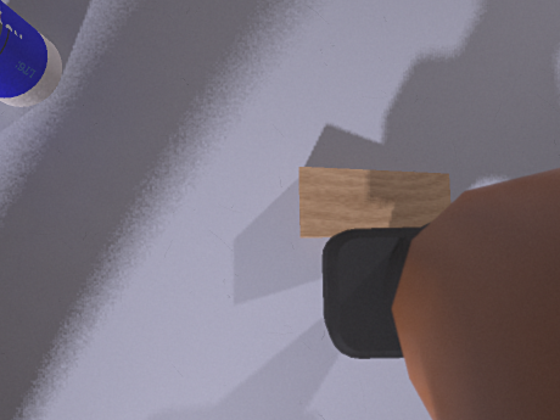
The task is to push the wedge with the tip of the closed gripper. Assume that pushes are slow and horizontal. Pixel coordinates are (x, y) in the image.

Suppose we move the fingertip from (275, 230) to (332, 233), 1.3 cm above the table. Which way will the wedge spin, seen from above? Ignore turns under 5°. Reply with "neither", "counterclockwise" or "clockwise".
counterclockwise
